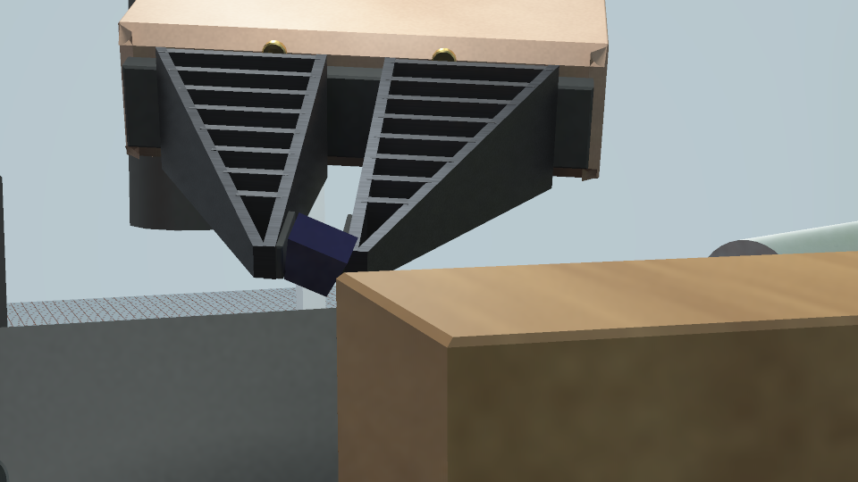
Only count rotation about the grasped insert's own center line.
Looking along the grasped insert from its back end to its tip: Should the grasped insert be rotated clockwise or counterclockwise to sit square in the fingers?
clockwise
